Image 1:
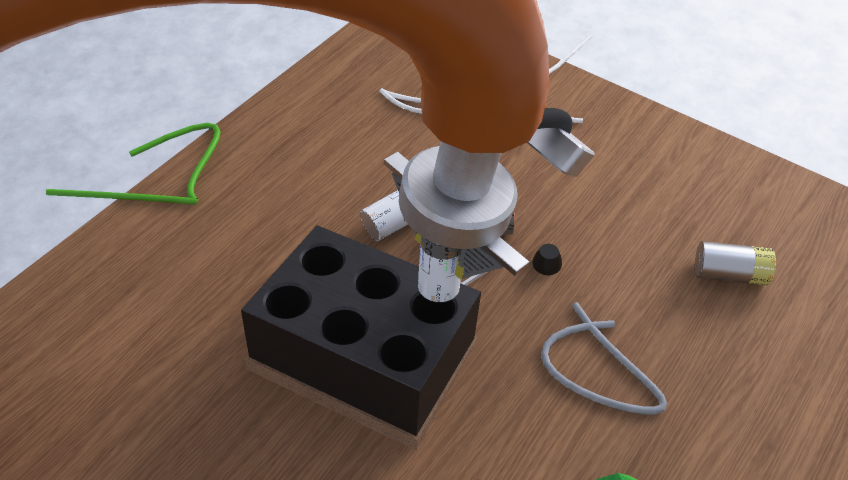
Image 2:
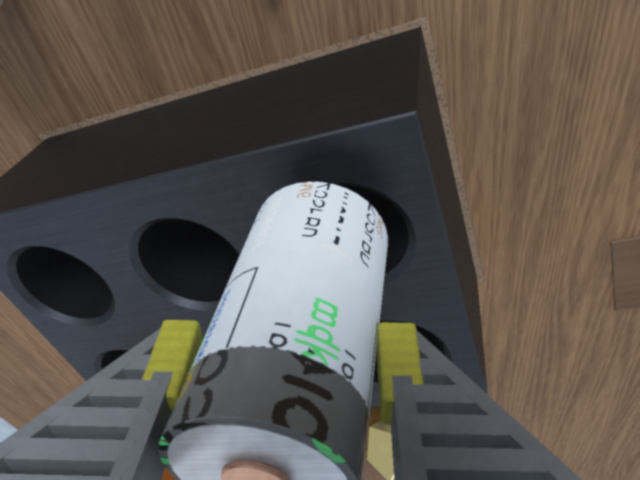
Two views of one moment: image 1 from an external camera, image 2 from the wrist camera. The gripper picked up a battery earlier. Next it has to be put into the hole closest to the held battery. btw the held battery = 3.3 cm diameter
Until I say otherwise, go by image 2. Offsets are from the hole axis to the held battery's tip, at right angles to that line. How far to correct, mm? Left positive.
-6.6 mm

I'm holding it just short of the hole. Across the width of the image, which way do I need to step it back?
To the right.

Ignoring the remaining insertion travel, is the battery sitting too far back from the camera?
No.
